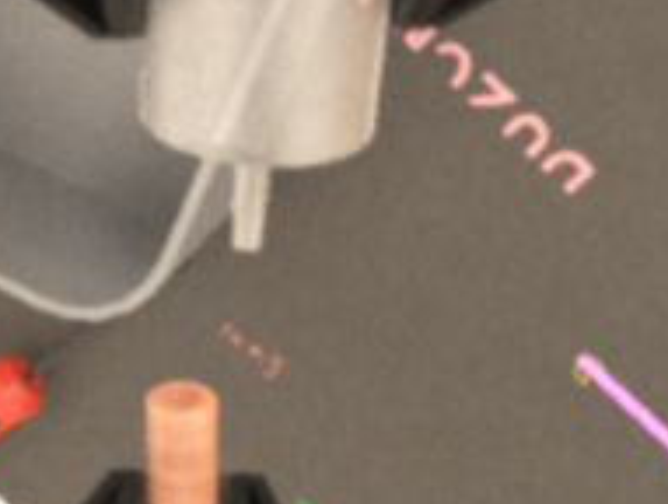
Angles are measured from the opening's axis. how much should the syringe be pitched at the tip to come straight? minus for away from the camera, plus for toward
+4°
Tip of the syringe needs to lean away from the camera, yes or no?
No
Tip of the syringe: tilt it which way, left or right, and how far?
4° to the right
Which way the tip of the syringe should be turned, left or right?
It should be turned to the right.
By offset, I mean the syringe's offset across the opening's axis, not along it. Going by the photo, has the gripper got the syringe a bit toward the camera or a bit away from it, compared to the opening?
A bit away from the camera, 2.3 mm.
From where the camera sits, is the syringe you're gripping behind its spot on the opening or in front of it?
Behind
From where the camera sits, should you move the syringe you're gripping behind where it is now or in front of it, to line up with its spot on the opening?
In front
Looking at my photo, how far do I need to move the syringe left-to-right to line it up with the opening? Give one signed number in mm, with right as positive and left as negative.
-7.1 mm
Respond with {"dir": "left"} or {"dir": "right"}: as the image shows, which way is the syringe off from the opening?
{"dir": "right"}
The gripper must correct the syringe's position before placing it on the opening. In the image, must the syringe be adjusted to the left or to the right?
To the left
